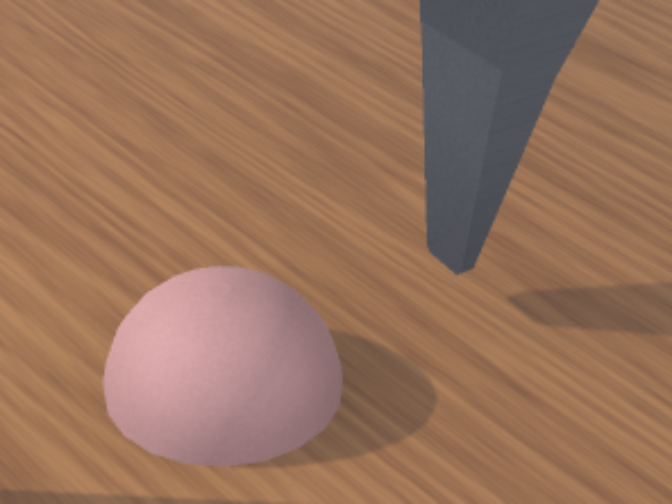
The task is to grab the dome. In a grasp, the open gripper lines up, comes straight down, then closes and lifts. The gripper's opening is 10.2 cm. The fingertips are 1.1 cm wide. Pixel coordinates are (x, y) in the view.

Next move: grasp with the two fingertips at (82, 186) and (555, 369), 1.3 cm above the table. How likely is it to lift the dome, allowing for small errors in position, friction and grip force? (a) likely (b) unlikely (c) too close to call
b
